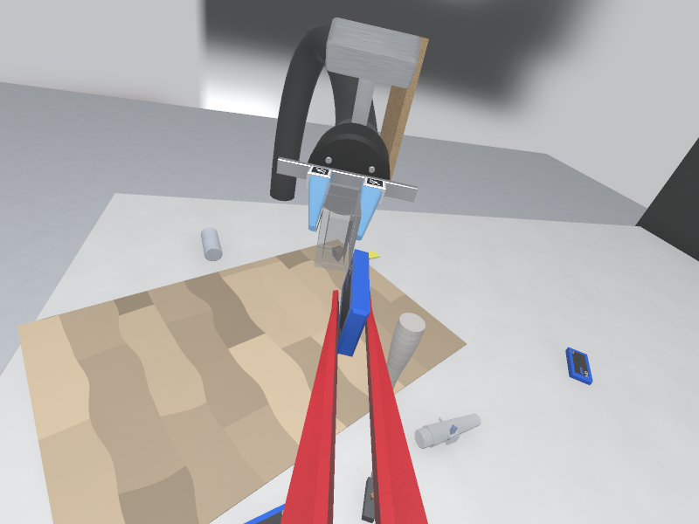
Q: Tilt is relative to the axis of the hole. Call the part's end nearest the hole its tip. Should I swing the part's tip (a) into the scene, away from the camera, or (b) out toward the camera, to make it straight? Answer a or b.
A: b
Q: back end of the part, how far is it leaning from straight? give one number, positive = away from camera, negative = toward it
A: -4°
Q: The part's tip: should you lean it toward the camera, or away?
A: toward
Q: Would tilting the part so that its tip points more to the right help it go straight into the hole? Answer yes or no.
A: no
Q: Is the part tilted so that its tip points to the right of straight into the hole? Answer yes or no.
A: yes
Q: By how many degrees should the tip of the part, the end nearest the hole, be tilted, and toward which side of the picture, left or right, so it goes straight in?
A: 2° to the left
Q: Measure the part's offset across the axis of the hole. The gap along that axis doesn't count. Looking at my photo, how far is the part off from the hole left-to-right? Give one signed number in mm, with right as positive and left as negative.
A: +9.8 mm
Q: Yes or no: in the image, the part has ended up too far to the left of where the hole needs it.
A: No
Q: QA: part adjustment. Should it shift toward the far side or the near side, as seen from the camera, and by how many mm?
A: Near side, 2.6 mm
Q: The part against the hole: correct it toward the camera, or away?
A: toward the camera
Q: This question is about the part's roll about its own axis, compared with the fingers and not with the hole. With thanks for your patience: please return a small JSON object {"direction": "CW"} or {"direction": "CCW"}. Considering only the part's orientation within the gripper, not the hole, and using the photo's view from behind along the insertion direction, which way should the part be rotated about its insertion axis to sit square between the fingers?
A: {"direction": "CCW"}
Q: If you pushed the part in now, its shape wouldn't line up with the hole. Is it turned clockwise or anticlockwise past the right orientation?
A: It's turned clockwise past it.
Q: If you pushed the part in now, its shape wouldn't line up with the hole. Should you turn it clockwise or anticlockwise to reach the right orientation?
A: Turn it anticlockwise.
